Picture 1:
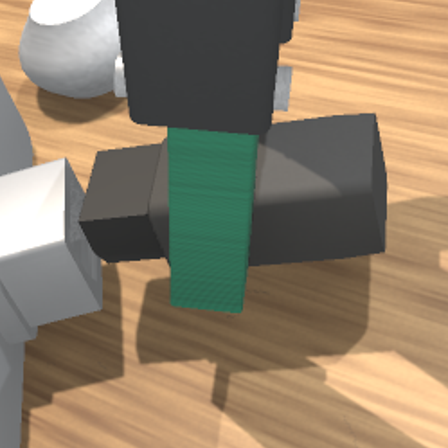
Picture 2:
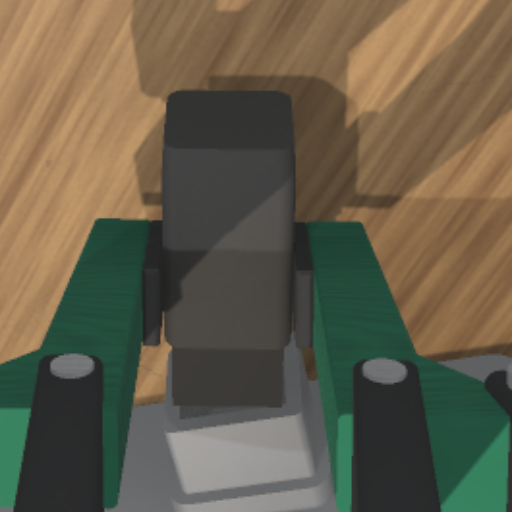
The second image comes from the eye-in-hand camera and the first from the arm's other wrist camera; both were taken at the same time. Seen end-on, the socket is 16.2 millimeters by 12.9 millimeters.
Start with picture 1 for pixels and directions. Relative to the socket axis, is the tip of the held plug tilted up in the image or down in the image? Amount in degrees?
Up, 9 degrees
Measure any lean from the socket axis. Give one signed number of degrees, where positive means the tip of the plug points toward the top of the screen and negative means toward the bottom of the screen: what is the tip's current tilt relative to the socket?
9
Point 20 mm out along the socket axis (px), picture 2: (204, 278)
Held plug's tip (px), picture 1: (99, 212)
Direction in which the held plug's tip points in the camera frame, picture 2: [0.01, 0.91, 0.41]
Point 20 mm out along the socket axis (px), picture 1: (198, 201)
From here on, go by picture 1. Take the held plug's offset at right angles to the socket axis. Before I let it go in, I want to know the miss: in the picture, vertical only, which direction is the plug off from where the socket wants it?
Up
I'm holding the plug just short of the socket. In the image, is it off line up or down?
up
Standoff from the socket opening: 4.1 mm
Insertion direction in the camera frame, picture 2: [0.22, 0.89, 0.41]
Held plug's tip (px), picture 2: (227, 376)
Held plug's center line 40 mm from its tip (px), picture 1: (345, 186)
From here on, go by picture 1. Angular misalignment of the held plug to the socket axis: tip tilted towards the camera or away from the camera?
Away
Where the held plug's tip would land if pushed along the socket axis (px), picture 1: (76, 219)
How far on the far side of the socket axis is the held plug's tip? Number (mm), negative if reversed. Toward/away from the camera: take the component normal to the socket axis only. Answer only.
-2.4
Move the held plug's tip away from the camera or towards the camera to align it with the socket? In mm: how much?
Away, 2.4 mm
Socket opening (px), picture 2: (232, 380)
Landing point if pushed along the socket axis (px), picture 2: (233, 397)
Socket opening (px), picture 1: (83, 233)
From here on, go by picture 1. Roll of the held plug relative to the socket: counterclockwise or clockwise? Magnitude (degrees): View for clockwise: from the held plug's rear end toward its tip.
0 degrees
